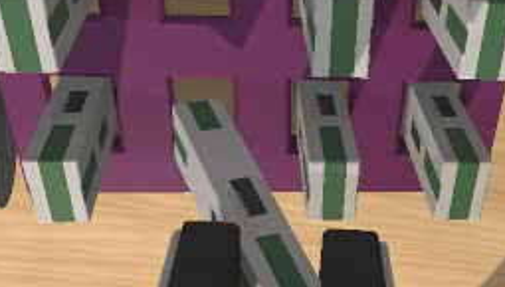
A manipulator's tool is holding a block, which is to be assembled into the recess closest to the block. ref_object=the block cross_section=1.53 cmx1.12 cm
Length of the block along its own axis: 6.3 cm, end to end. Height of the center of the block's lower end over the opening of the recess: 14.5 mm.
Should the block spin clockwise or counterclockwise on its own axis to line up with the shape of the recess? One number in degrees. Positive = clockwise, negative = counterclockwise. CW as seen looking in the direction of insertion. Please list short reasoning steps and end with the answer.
Across its tip, its midline runs from (173,131) to (218,125)
Matched to the recess, that would run from (173,132) to (218,124)
So it's rolled about 2° clockwise
Answer: -2
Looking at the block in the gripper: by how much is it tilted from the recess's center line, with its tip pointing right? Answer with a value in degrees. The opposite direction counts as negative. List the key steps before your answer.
Tip at (196,128)
50 mm back along its center line: (270,275)
If it were straight, that would be at (183,251)
The difference has a component of 90.3 px right
At about 5.21 px/mm, that's 90.3 / 5.21 = 17.3 mm
Its rear end leans asin(17.3 / 50) = 20° that way, so its tip points left
Answer: -20
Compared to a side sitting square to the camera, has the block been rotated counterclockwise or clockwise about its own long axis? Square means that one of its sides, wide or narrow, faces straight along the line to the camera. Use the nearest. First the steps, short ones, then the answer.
Across its tip, its midline runs from (173,131) to (218,125)
Square to the camera, that would run from (175,138) to (217,118)
So it's rolled about 21° clockwise
Answer: Clockwise
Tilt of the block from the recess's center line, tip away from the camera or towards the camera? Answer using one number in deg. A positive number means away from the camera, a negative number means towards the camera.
-7
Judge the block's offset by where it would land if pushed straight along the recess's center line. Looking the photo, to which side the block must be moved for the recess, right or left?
Right
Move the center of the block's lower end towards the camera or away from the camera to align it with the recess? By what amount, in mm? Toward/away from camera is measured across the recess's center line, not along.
Away, 3.6 mm
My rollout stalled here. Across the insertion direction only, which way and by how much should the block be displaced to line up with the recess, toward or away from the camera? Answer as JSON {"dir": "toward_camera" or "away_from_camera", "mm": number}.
{"dir": "away_from_camera", "mm": 3.6}
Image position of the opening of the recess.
(204,116)
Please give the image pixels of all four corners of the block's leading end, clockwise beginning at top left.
(171,103), (219,97), (218,150), (174,157)
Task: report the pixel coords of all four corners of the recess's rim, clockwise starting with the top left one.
(171,80), (232,81), (235,149), (178,149)
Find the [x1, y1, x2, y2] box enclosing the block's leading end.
[171, 97, 219, 157]
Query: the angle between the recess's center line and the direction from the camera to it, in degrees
26 degrees
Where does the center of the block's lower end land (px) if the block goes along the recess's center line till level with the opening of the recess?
(199,102)
